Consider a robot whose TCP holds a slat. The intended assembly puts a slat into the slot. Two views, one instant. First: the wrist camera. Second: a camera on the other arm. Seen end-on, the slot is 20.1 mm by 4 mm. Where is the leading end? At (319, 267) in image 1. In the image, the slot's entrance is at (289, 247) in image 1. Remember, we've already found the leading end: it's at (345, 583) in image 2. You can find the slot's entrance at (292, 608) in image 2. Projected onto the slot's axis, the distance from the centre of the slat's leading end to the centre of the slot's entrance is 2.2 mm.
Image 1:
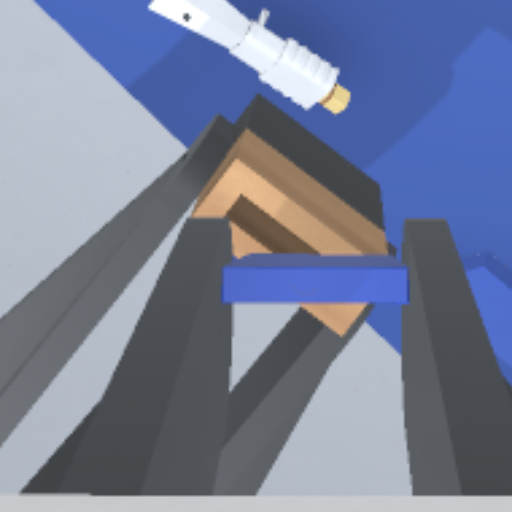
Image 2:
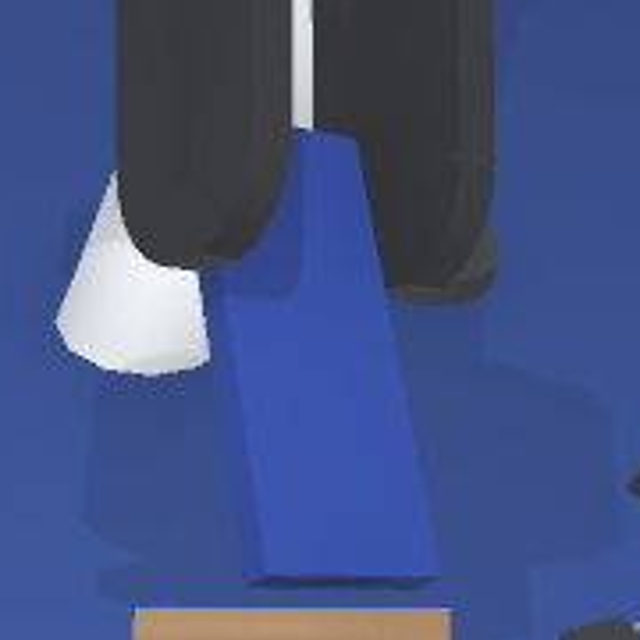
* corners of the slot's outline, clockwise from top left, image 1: (241, 193), (354, 279), (337, 301), (223, 216)
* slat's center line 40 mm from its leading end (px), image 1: (316, 282)
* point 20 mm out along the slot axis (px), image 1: (283, 296)
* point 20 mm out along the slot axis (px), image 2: (293, 386)
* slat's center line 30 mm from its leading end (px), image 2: (293, 281)
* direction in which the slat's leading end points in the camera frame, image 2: [0.16, 0.91, -0.38]
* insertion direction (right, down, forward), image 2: [0.00, 0.99, -0.17]
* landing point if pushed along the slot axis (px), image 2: (345, 608)
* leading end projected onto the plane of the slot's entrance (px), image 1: (320, 262)
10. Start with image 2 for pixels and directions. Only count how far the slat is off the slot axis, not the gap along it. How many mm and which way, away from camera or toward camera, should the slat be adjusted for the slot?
1.0 mm toward the camera.
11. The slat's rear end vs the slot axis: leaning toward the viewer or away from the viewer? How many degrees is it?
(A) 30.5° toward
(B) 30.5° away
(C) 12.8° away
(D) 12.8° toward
C
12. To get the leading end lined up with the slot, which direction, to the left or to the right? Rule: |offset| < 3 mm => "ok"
left
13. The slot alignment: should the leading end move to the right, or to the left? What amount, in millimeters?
left, 4.7 mm
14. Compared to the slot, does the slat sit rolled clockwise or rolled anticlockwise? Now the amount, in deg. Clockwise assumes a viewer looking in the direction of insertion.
anticlockwise, 37.1°
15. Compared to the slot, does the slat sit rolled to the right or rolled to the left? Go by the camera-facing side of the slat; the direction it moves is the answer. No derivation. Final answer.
right
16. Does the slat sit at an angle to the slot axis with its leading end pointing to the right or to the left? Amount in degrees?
right, 9.3°
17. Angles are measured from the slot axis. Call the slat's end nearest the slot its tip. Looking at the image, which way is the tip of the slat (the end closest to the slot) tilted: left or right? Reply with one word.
right
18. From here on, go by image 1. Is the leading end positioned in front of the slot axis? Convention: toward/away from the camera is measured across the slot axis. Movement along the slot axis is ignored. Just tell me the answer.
no
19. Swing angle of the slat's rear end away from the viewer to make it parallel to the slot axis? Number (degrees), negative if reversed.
15.8
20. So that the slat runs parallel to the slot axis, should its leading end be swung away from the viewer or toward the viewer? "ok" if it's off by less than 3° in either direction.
toward
